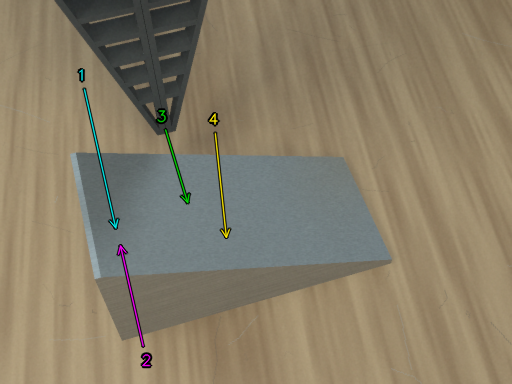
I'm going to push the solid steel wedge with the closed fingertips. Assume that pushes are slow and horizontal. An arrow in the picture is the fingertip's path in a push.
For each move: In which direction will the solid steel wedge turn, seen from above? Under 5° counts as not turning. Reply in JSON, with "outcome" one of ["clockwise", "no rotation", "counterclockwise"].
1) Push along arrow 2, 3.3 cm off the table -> {"outcome": "clockwise"}
